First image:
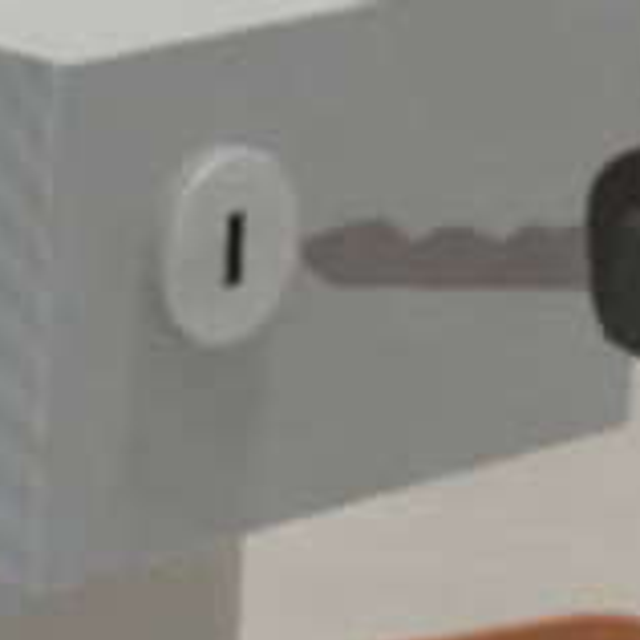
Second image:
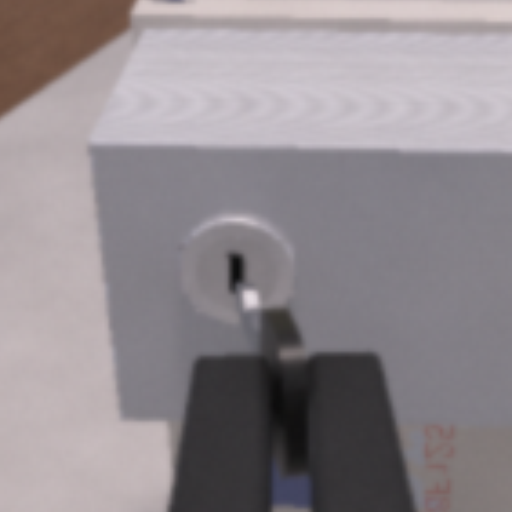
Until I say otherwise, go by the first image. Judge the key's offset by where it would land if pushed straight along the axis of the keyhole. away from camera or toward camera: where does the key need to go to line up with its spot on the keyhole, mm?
toward camera, 1 mm
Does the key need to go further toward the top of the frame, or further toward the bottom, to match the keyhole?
Further toward the bottom
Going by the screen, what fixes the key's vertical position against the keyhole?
Bring it lower
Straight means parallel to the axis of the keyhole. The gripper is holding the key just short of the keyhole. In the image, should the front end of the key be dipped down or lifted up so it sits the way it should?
up
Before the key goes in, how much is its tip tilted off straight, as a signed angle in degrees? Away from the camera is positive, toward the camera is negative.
-10°
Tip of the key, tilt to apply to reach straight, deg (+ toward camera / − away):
-10°
